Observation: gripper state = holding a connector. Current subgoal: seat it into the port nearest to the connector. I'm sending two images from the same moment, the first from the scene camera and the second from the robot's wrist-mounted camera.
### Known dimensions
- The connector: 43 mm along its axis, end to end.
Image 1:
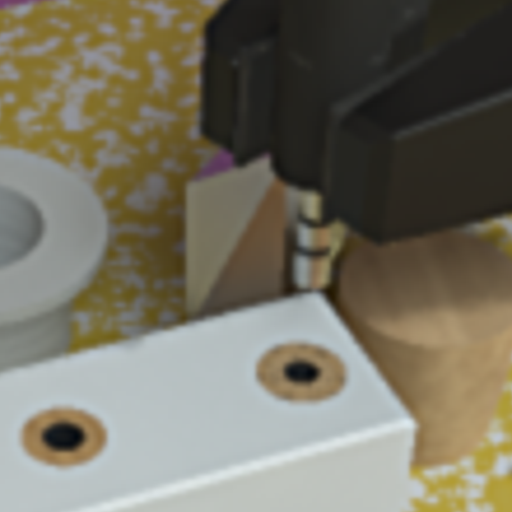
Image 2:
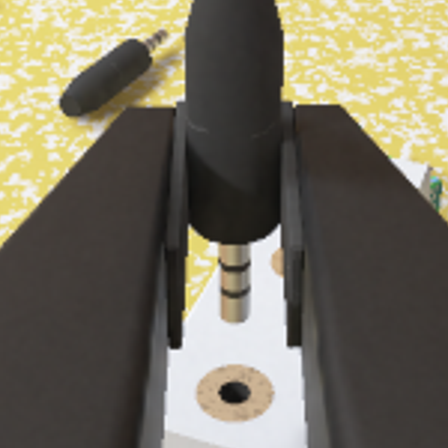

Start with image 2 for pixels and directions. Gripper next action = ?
It's lined up and straight, so guide it straight in.

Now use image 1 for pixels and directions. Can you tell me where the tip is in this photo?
(310, 281)

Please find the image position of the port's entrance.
(301, 372)

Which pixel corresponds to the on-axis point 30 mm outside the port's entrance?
(326, 122)

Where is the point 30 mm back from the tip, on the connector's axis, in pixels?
(337, 10)

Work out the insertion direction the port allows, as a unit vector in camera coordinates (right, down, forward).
[-0.02, 0.65, 0.76]

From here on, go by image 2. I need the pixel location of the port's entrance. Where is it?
(234, 392)

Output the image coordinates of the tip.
(234, 317)

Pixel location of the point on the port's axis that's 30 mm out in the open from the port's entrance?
(234, 184)

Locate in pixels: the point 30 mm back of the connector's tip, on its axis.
(234, 88)

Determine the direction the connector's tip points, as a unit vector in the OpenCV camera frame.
[0.00, 0.88, 0.48]

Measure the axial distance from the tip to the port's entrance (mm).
11.7 mm

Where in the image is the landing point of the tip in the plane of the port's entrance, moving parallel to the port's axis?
(234, 392)

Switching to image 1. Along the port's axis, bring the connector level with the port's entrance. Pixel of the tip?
(301, 372)
